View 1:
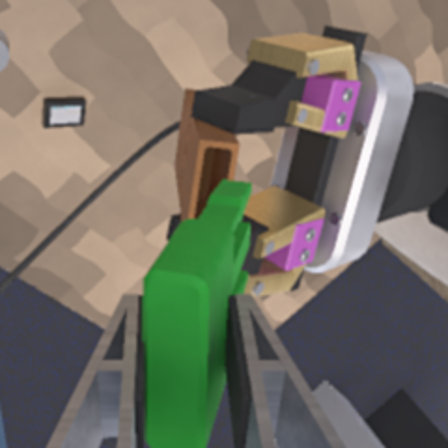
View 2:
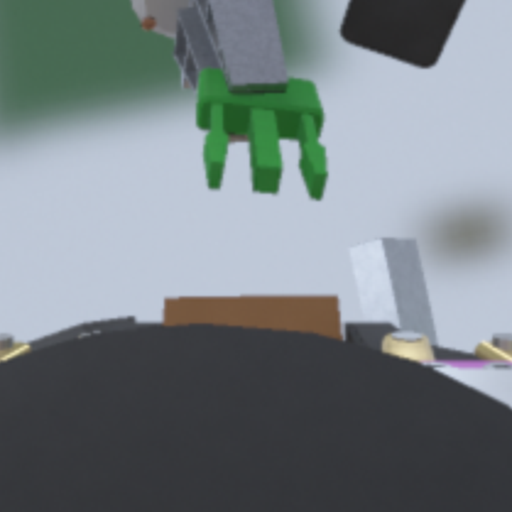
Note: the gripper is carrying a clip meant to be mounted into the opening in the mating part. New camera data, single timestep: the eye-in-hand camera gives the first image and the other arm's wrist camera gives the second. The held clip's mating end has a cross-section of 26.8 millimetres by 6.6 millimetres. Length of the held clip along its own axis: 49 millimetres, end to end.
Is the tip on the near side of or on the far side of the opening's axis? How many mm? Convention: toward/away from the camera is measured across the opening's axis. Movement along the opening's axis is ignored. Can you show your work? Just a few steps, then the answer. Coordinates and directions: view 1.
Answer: View 1: tip at (235, 231), opening at (211, 195)
View 2: tip at (267, 181), opening at (250, 310)
Let g be the gap along the axis, d the offset away from view 1's camera, and s the offset to the right in view 1
s ≈ 3.1 mm
In view 1 it looks 9.2 mm out along the axis: 0.42 g + 0.91 d - 0.02 s = 9.2
In view 2 it looks 26.5 mm out along the axis: 0.88 g + 0.22 d + 0.43 s = 26.5
Solving: g = 29.5 mm, d = -3.4 mm
Final answer: near side, 3.4 mm
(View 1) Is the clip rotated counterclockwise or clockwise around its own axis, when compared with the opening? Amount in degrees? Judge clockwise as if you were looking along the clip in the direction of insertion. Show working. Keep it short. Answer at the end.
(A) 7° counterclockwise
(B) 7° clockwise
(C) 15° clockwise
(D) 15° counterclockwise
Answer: Across its tip, its midline runs from (220, 229) to (250, 233)
Matched to the opening, that would run from (220, 227) to (249, 235)
So it's rolled about 7° counterclockwise
Final answer: A
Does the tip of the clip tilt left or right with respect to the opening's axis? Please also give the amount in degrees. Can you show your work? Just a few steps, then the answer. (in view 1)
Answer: Tip at (235, 231)
30 mm back along its center line: (203, 302)
If it were straight, that would be at (261, 313)
The difference has a component of 52.7 px left
At about 5.77 px/mm, that's 52.7 / 5.77 = 9.1 mm
Its rear end leans asin(9.1 / 30) = 18° that way, so its tip points right
Final answer: right, 18°
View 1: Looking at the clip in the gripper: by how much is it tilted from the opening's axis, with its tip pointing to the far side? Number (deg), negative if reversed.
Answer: 8
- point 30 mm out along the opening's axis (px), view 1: (226, 249)
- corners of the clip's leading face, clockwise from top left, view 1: (222, 179), (252, 182), (247, 282), (219, 277)
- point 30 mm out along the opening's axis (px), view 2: (245, 184)
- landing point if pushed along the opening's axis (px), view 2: (275, 306)
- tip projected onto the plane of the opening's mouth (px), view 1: (218, 180)
